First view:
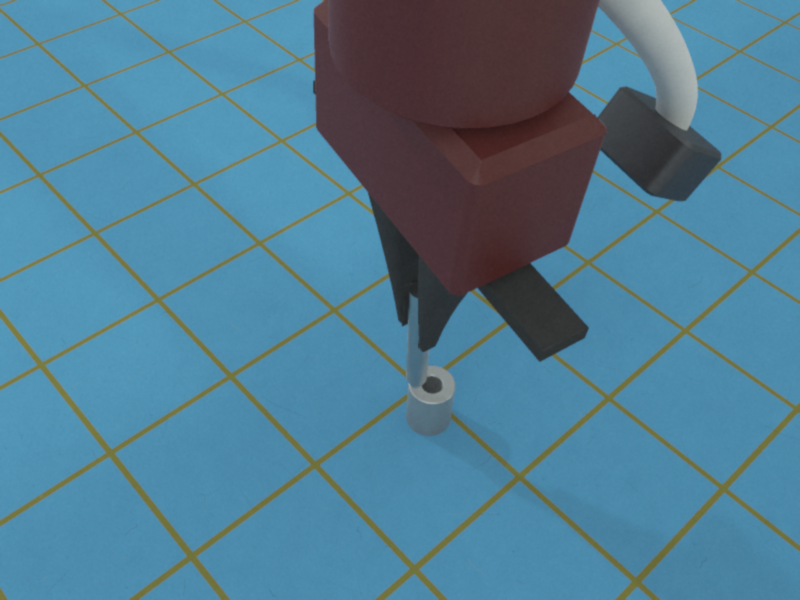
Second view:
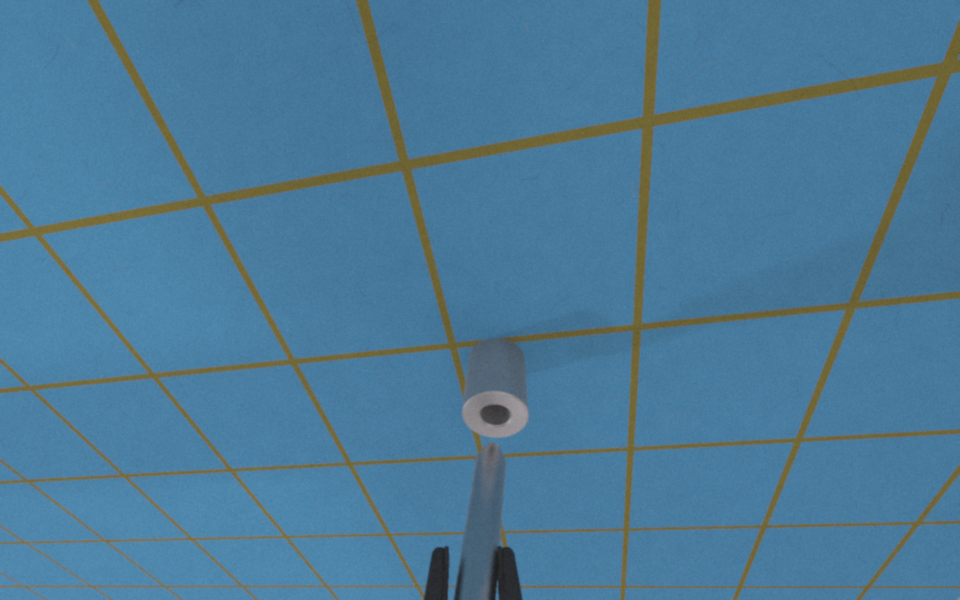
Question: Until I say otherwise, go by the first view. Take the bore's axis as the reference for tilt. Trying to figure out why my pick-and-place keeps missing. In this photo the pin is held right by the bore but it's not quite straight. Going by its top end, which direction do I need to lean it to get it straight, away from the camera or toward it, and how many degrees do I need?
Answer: Toward the camera, 4°

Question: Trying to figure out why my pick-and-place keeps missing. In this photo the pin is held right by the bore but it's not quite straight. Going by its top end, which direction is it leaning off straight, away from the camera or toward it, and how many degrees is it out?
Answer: Away from the camera, 4°

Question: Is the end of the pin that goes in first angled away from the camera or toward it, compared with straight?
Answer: toward

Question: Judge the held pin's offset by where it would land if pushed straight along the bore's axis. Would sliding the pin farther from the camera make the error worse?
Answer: No

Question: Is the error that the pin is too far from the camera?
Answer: No

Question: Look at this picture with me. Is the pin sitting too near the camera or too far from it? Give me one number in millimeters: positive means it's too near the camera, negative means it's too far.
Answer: +5 mm

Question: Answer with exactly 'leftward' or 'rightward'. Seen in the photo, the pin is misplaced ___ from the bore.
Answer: leftward

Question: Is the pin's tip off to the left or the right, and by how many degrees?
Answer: The right, 2°

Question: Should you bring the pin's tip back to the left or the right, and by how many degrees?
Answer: The left, 2°
